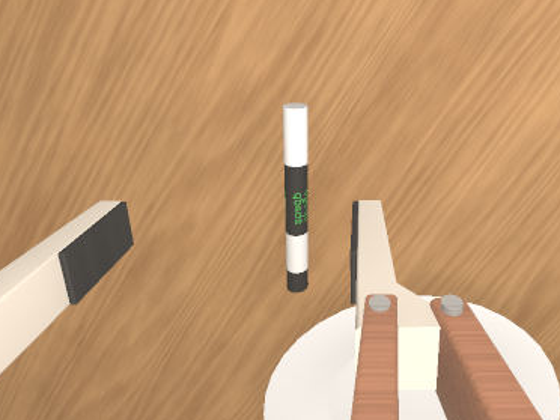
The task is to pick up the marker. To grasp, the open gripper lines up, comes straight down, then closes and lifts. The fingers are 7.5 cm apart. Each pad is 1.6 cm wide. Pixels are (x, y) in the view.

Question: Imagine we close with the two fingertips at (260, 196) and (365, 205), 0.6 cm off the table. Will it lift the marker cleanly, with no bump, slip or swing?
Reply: Yes
